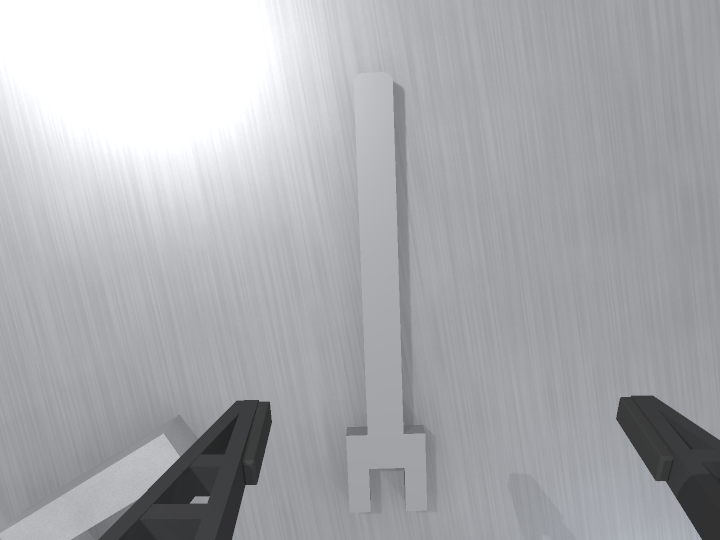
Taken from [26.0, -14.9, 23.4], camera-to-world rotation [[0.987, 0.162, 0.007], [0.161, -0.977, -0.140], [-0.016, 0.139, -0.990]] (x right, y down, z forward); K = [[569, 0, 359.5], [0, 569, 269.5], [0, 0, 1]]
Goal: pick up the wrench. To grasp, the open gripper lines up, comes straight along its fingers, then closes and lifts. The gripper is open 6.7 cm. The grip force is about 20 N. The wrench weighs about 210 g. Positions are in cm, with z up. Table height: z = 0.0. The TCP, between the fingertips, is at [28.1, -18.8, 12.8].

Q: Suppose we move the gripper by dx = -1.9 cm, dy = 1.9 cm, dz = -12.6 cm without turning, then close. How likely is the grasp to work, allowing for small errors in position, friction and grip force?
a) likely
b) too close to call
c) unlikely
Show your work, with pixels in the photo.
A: Open fingertips: [285, 241] and [449, 238]
Their height above the table: 0.3 cm
Way in: clear.
The fingers overlap it by 0.7 cm from their tips.
Width at the pads: 1.5 cm
Once gripped, the pads press on it head-on.
Weight: about 210 g
Center of mass: [381, 321]
The pads can hold that.
Answer: a
